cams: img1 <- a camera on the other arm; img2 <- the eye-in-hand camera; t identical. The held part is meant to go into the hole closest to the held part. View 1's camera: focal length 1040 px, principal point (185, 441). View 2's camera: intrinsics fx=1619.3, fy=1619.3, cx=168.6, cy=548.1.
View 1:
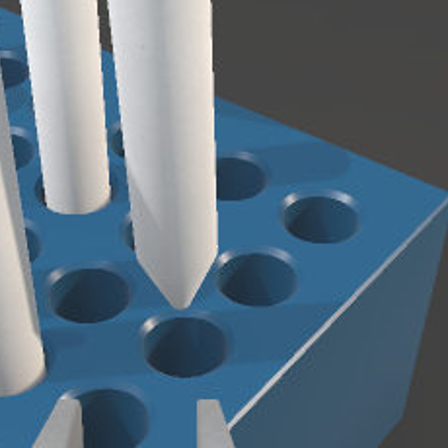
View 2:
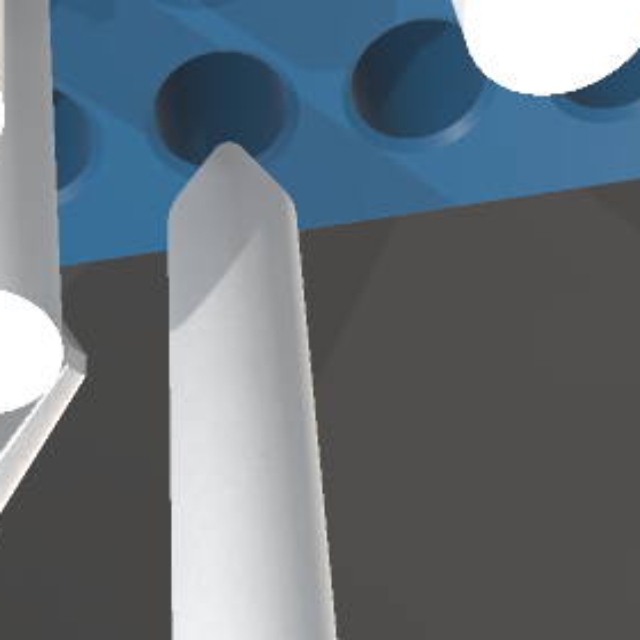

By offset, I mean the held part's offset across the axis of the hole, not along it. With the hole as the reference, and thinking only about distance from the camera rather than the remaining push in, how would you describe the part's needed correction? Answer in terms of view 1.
Closer to the camera
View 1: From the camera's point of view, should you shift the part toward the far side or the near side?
The near side
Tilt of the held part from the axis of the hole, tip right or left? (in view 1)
right
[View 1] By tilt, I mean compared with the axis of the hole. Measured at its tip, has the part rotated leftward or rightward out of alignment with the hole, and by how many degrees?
Rightward, 3°
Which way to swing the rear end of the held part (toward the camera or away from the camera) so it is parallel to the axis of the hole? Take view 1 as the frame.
away
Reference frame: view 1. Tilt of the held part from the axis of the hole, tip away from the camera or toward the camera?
away
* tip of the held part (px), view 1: (180, 302)
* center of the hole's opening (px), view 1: (185, 341)
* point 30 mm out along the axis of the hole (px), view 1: (185, 200)
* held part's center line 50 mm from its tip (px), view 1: (161, 28)
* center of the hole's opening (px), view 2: (221, 117)
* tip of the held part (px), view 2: (228, 155)
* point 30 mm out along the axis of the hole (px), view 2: (249, 292)
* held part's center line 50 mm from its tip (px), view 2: (246, 497)
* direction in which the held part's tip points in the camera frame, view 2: [-0.01, -0.75, 0.66]
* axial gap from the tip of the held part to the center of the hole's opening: 9 mm
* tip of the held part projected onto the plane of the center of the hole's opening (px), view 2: (221, 109)
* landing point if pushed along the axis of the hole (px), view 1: (180, 339)
